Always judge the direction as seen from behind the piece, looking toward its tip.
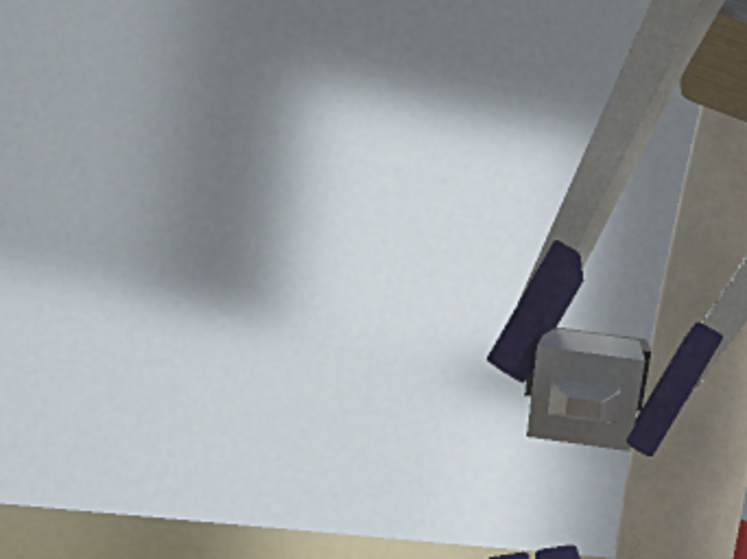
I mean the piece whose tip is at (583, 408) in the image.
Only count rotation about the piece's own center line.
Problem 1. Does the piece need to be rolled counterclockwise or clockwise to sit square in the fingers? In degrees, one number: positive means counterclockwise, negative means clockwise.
21.1

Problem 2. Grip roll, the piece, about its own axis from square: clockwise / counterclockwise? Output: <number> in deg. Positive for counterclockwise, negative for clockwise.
-21.1
